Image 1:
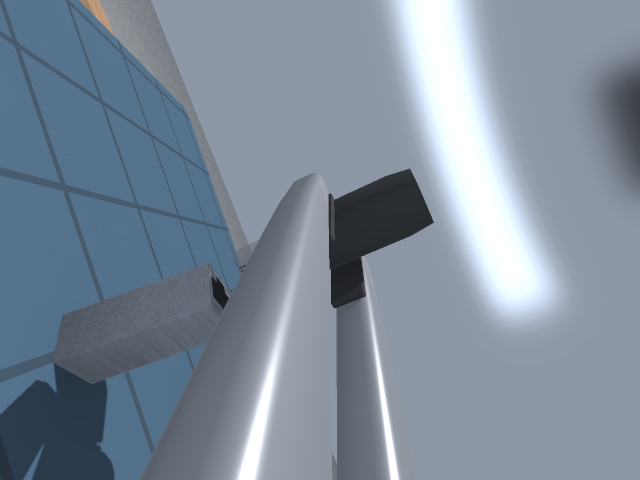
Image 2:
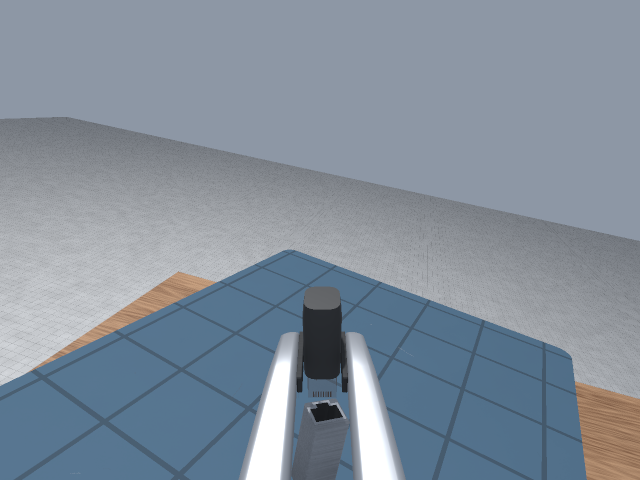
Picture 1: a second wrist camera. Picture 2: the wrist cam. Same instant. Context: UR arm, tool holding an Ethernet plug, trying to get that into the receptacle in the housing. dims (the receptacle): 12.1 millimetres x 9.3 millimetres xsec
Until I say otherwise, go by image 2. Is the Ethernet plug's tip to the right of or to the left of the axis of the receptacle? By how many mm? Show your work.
Leading end at [322, 391], receptacle at [326, 413]
Gap along the axis ≈ 8.4 mm
Pushed straight in, it lands at [318, 406]
Its miss has a component of 8.9 px to the left
Scale that way ≈ 2.39 px/mm
Offset = 8.9 / 2.39 = 3.7 mm
Answer: left, 3.7 mm

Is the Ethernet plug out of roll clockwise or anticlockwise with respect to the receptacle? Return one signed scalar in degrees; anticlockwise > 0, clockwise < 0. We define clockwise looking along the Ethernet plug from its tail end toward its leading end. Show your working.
Across its leading end, its midline runs from [308, 391] to [336, 391]
Matched to the receptacle, that would run from [309, 395] to [335, 386]
So it's rolled about 22° clockwise
Answer: -22

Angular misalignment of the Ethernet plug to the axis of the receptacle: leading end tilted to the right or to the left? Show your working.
Leading end at [322, 391]
30 mm back along its center line: [322, 338]
If it were straight, that would be at [334, 330]
The difference has a component of 10.4 px to the left
At about 2.62 px/mm, that's 10.4 / 2.62 = 4.0 mm
Its tail end leans asin(4.0 / 30) = 8° that way, so its leading end points to the right
Answer: right

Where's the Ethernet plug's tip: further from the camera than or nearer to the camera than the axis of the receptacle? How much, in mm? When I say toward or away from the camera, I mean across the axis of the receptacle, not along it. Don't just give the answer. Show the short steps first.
Image 2: leading end at [322, 391], receptacle at [326, 413]
Image 1: leading end at [247, 272], receptacle at [221, 298]
Let g be the gap along the axis, d the offset away from image 2's camera, and s the offset to the right in image 2
s ≈ -3.7 mm
In image 2 it looks 7.8 mm out along the axis: 0.73 g + 0.68 d + 0.01 s = 7.8
In image 1 it looks 8.4 mm out along the axis: 0.96 g + 0.26 d + 0.09 s = 8.4
Solving: g = 8.4 mm, d = 2.5 mm
Answer: further, 2.5 mm

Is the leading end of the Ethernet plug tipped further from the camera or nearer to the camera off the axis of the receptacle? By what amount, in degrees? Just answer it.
further, 12°
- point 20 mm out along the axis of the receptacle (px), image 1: [292, 272]
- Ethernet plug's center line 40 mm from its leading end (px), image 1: [384, 211]
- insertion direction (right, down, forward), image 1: [-0.94, 0.34, 0.01]
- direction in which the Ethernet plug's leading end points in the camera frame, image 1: [-0.89, 0.39, 0.24]
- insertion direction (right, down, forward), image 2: [-0.17, 0.92, 0.36]
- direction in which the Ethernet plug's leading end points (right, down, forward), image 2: [0.00, 0.85, 0.52]
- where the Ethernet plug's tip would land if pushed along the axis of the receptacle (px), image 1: [217, 282]
